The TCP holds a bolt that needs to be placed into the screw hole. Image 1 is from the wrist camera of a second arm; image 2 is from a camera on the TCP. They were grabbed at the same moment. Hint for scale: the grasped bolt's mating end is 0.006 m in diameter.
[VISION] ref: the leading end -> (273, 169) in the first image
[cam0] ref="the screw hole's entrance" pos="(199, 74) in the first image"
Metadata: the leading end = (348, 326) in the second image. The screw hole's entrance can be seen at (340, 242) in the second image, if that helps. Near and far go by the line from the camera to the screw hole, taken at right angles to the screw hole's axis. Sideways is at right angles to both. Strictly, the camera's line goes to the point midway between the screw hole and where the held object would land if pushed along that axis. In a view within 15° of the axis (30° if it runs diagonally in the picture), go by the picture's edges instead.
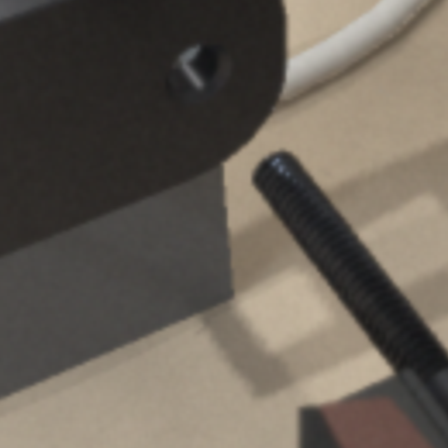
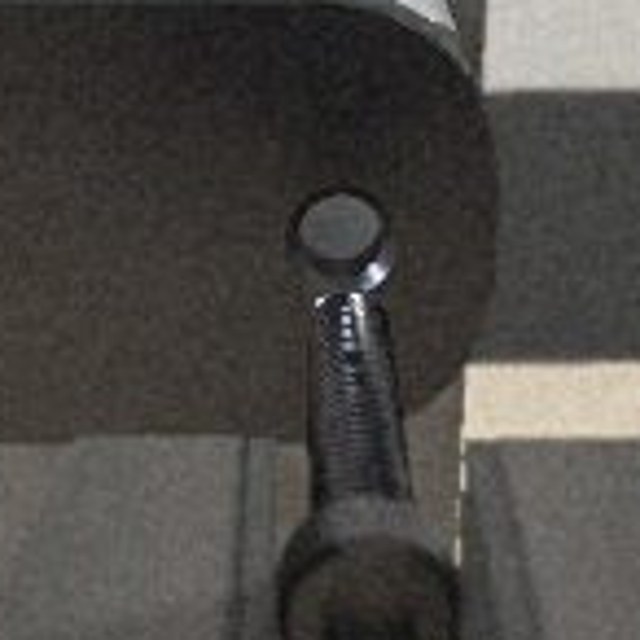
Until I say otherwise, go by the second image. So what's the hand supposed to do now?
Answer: It's lined up and straight, so slide it straight in.
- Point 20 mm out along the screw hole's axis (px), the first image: (276, 176)
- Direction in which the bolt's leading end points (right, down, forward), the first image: [-0.45, -0.63, 0.63]
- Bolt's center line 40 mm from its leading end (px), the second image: (368, 611)
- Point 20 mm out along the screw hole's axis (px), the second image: (347, 332)
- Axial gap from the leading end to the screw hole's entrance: 19 mm
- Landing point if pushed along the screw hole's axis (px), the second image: (342, 241)
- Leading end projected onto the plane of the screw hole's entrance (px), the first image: (200, 73)
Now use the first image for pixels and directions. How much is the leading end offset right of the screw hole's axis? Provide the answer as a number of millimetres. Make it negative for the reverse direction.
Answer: 0
